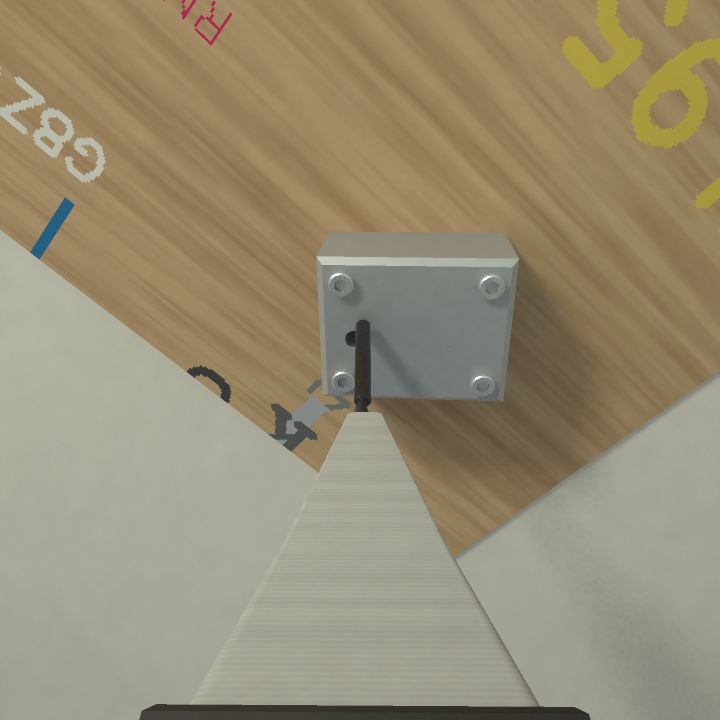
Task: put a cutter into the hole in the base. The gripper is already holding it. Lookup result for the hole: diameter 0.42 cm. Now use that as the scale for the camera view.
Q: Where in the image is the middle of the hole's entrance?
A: (354, 339)
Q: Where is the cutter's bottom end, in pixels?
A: (363, 324)
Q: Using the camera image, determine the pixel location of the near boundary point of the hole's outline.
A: (356, 331)
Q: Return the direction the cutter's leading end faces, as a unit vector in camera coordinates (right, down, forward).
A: [0.01, -0.64, 0.77]
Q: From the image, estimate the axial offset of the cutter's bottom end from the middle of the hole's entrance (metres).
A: 0.0013
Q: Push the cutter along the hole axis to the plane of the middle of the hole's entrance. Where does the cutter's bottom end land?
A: (363, 322)
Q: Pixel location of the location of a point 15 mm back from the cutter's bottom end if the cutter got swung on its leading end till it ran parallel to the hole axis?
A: (357, 354)
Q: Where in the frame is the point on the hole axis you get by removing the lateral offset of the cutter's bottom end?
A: (353, 342)
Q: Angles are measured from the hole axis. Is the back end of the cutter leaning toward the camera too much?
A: No
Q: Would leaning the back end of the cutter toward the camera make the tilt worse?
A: No
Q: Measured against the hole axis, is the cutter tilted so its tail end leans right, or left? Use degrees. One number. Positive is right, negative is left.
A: +7
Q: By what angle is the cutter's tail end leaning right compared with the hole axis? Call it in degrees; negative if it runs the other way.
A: +7
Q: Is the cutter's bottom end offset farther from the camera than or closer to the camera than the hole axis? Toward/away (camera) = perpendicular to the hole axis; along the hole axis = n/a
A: Closer
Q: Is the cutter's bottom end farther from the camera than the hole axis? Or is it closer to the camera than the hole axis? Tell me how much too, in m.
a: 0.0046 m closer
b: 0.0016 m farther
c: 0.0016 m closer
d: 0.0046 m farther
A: a
